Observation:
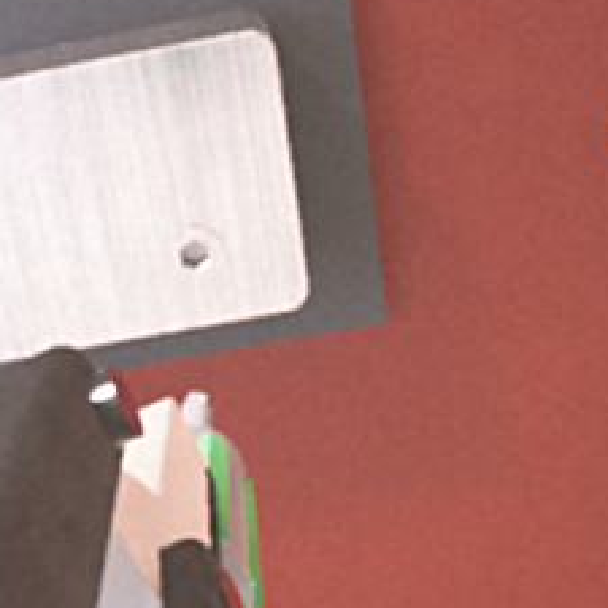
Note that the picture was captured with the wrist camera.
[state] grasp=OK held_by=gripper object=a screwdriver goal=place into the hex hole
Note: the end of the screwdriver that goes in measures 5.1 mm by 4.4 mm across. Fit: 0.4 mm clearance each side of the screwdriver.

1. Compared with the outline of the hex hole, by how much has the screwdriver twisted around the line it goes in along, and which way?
Anticlockwise, 15°.
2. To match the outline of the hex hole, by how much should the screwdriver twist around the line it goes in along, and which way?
Clockwise, 15°.
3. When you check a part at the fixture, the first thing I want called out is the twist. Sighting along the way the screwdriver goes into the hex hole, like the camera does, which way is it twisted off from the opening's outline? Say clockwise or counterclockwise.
counterclockwise
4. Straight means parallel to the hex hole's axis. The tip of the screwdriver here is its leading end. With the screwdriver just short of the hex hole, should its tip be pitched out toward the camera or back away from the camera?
Out toward the camera
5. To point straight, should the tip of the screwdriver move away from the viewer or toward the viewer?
toward
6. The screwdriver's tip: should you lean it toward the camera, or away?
toward
